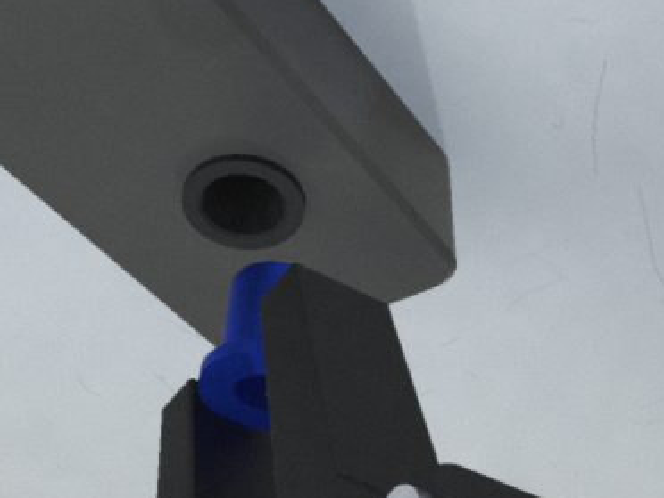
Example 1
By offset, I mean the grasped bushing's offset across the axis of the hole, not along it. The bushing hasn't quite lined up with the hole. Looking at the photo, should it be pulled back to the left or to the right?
It should be pulled back to the left.
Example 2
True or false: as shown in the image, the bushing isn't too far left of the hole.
True
